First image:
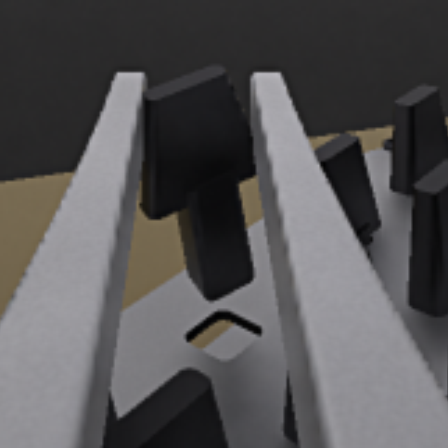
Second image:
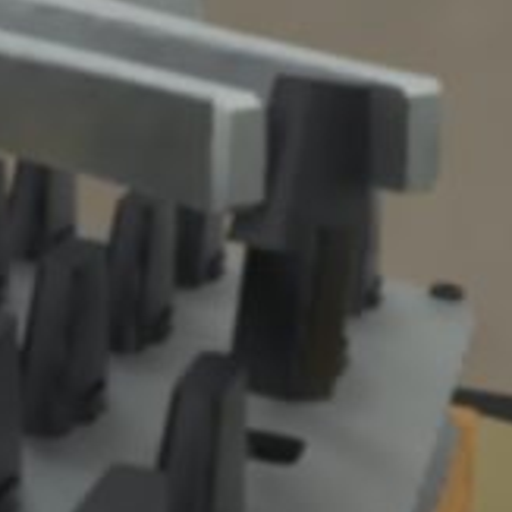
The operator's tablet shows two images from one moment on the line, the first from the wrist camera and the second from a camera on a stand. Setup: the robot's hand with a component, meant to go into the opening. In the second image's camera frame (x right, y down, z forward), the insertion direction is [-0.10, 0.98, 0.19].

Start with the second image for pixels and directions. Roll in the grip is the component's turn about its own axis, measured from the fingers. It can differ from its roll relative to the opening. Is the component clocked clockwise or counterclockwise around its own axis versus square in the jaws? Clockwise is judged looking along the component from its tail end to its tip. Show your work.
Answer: Across its tip, its midline runs from [244, 384] to [315, 402]
Square in the fingers, that would run from [256, 384] to [302, 402]
So it's rolled about 25° counterclockwise
So: Counterclockwise
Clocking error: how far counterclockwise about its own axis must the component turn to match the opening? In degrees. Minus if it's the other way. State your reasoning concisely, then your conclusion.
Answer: Across its tip, its midline runs from [244, 384] to [315, 402]
Matched to the opening, that would run from [238, 386] to [320, 400]
So it's rolled about 22° clockwise
So: 22
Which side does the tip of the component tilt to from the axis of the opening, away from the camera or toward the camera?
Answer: Toward
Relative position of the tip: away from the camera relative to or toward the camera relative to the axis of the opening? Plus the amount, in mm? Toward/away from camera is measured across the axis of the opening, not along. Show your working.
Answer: The second image: tip at [279, 393], opening at [256, 444]
The first image: tip at [221, 276], opening at [223, 333]
Let g be the gap along the axis, d the offset away from the second image's camera, and s the offset to the right in the second image
s ≈ 2.0 mm
In the second image it looks 6.5 mm out along the axis: 0.95 g + 0.32 d = 6.5
In the first image it looks 8.9 mm out along the axis: 0.85 g - 0.42 d + 0.31 s = 8.9
Solving: g = 8.0 mm, d = -3.5 mm
So: Toward, 3.5 mm
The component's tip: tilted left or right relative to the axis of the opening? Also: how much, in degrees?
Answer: Left, 1 degree
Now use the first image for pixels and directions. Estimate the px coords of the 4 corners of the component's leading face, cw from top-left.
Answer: [186, 273], [232, 250], [257, 279], [209, 304]
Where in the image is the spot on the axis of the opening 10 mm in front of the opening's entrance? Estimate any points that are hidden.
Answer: [219, 277]
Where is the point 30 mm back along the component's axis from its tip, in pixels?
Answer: [193, 125]
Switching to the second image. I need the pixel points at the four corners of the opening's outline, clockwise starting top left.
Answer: [220, 422], [309, 439], [294, 468], [201, 450]
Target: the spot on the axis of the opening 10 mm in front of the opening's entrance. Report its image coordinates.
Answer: [265, 367]
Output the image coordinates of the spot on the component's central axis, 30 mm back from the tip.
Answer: [314, 149]
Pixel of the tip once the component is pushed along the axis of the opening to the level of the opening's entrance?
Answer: [271, 455]
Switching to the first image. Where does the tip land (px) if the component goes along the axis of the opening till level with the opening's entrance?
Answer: [224, 320]
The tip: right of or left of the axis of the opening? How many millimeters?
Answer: Right, 0.4 mm
